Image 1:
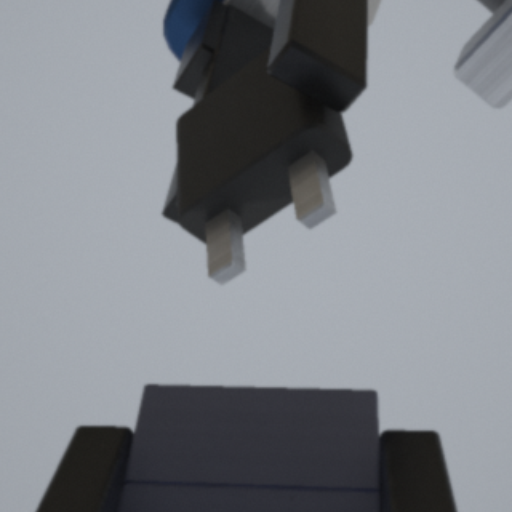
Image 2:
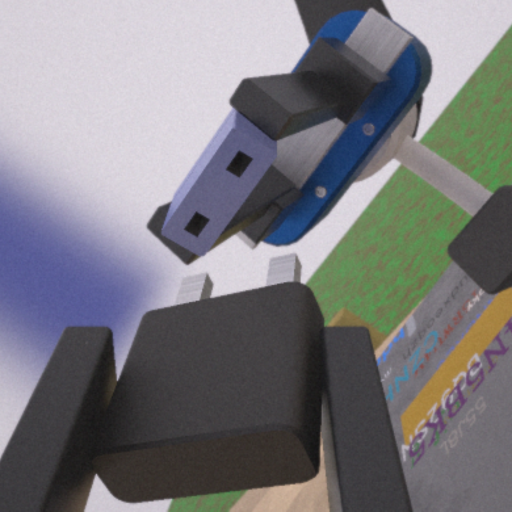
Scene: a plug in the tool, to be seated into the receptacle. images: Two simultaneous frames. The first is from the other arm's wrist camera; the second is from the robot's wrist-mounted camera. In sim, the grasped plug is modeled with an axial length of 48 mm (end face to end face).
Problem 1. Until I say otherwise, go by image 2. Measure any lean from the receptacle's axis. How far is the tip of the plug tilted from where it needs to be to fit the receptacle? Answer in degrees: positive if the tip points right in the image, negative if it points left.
+4°
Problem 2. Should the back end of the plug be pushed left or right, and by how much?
Right, 4°
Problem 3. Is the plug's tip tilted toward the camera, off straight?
Yes.
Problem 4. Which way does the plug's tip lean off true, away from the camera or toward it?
Toward
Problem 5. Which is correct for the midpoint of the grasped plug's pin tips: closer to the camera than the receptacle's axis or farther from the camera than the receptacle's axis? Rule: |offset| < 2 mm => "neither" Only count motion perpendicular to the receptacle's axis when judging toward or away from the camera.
farther
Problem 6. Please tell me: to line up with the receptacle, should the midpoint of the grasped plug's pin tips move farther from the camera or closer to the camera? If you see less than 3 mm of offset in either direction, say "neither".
closer
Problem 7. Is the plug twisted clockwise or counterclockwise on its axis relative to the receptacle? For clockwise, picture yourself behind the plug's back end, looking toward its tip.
clockwise
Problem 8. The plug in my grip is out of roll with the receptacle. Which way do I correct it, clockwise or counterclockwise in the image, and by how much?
Counterclockwise, by 37°.
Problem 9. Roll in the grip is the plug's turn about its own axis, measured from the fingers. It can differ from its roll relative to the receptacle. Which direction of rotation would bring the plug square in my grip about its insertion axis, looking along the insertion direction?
Clockwise
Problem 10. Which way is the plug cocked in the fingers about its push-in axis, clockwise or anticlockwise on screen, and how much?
anticlockwise, 20°
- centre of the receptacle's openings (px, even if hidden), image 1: (262, 409)
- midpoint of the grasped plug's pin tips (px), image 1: (270, 247)
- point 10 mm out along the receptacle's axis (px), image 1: (266, 359)
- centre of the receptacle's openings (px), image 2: (217, 194)
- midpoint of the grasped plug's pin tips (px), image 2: (241, 270)
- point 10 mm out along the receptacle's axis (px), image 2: (214, 212)
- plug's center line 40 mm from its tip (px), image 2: (209, 423)
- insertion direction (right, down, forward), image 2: [0.02, -0.34, 0.94]
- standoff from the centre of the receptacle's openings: 28 mm
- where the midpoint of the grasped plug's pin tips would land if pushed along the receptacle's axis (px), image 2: (246, 212)
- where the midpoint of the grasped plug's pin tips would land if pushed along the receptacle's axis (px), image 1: (258, 378)
